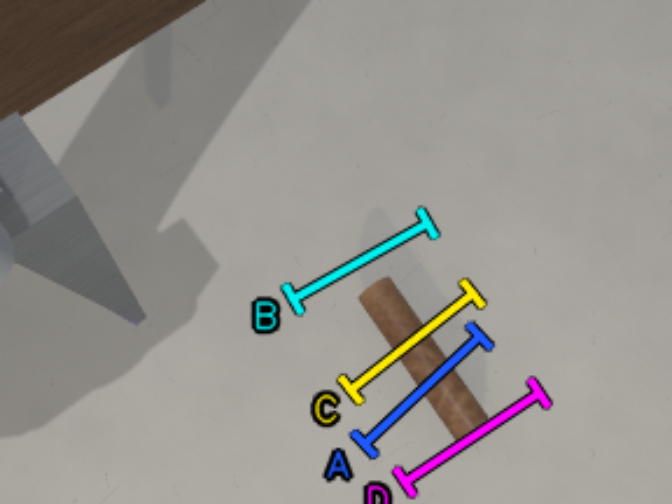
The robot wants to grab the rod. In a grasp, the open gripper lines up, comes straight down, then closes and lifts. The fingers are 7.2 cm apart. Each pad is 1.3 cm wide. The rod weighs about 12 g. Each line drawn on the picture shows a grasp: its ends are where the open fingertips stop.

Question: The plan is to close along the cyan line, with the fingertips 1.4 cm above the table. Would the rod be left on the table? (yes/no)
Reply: yes
